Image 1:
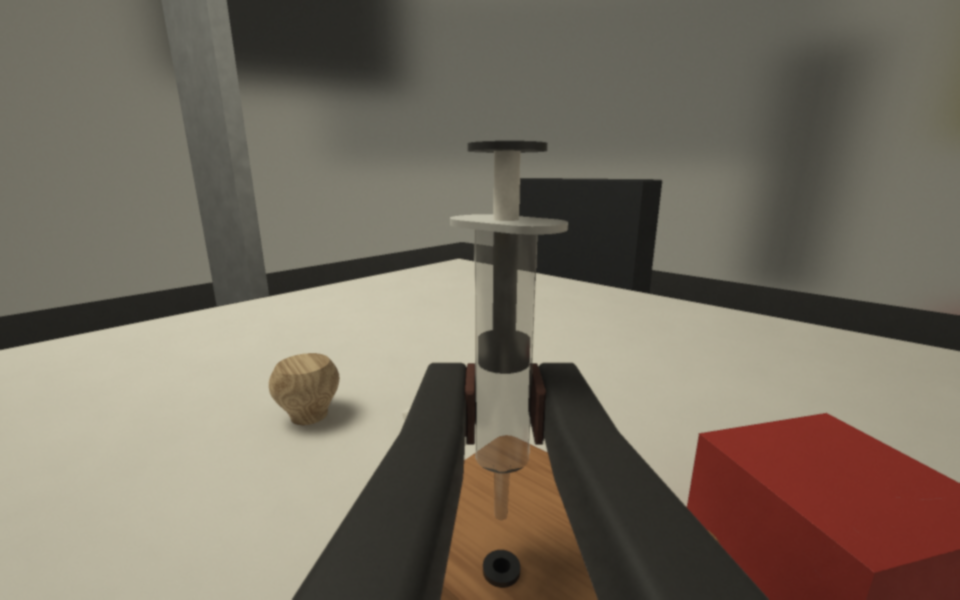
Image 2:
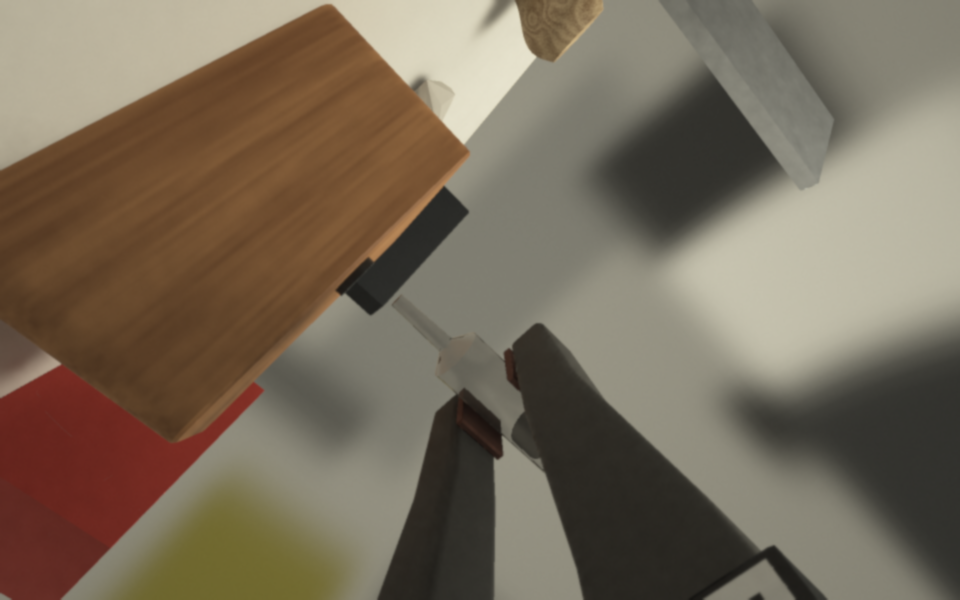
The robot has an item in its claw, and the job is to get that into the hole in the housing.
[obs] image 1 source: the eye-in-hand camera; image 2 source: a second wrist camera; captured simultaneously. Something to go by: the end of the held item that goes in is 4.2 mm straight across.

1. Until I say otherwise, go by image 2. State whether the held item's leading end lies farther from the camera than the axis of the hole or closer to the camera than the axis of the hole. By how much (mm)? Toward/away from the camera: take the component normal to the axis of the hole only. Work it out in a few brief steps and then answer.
Image 2: tip at (396, 299), hole at (358, 279)
Image 1: tip at (501, 515), hole at (501, 565)
Let g be the gap along the axis, d the offset away from image 2's camera, and s the offset downward in image 2
s ≈ -2.3 mm
In image 2 it looks 8.9 mm out along the axis: 1.0 g + 0.02 d = 8.9
In image 1 it looks 11.0 mm out along the axis: 0.67 g + 0.71 d - 0.21 s = 11.0
Solving: g = 8.8 mm, d = 6.5 mm
Answer: farther, 6.5 mm
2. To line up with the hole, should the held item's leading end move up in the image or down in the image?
down
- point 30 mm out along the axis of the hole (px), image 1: (503, 462)
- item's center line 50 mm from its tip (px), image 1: (504, 334)
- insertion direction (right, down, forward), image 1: [0.00, 0.96, 0.28]
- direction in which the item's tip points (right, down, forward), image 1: [0.00, 0.96, 0.28]
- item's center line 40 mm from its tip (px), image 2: (520, 414)
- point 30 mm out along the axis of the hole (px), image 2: (464, 376)
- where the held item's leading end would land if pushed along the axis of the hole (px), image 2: (366, 271)
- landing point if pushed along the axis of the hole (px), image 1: (500, 542)
